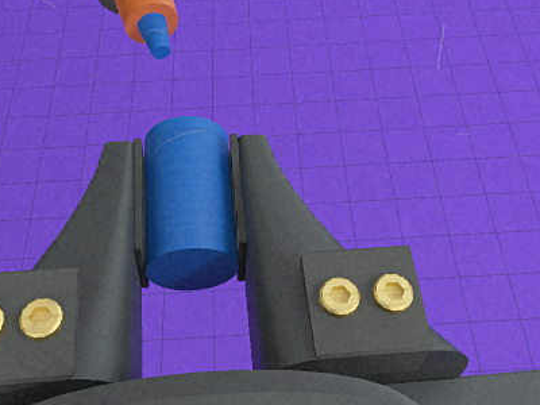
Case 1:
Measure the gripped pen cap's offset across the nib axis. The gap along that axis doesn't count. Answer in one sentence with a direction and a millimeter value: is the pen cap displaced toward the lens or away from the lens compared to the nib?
It is displaced 1.7 mm away from the lens.
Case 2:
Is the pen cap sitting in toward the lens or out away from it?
out
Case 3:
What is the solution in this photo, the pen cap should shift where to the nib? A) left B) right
B
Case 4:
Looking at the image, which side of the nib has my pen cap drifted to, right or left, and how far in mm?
Left, 0.7 mm
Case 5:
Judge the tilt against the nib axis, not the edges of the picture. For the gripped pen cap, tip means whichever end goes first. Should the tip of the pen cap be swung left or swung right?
It should be swung left.
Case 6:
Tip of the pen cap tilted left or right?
Right
